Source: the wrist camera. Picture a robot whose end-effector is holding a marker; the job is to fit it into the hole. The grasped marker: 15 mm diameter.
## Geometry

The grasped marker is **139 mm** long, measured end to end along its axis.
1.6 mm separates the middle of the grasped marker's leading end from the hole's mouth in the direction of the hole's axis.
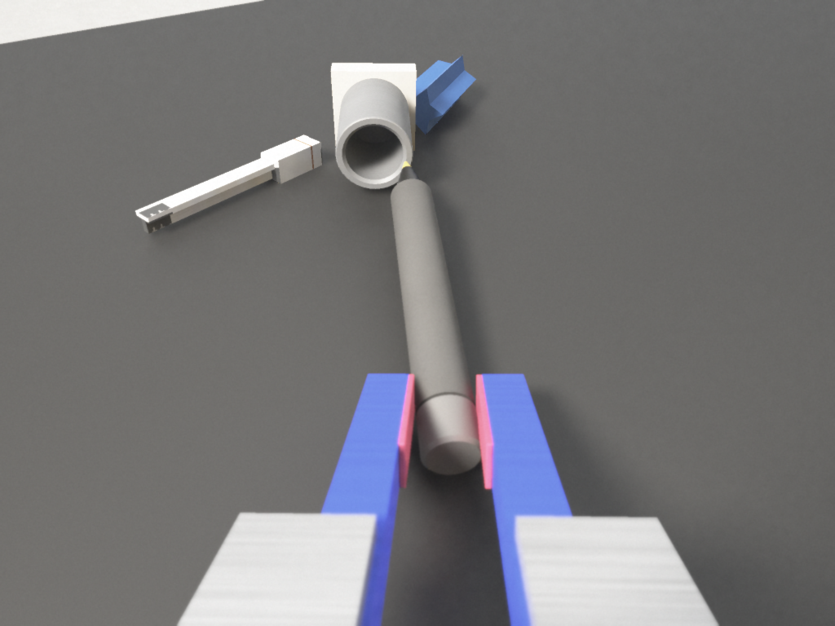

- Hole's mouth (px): (374, 154)
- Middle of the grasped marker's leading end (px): (405, 163)
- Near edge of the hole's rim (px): (372, 127)
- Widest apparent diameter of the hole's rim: 58 px
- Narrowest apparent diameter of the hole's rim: 54 px
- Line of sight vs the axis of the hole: 25 degrees
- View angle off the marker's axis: 29 degrees
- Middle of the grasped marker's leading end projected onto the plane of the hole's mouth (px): (405, 161)
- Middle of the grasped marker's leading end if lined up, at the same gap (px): (374, 156)
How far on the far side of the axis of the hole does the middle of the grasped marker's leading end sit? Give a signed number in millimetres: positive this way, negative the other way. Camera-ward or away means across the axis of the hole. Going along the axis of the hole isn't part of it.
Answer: 3.0
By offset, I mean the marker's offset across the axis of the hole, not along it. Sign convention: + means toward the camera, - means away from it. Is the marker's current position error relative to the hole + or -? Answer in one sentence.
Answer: The error is -.
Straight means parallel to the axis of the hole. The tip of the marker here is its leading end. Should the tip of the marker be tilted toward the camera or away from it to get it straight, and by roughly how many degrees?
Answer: Away from the camera, 3°
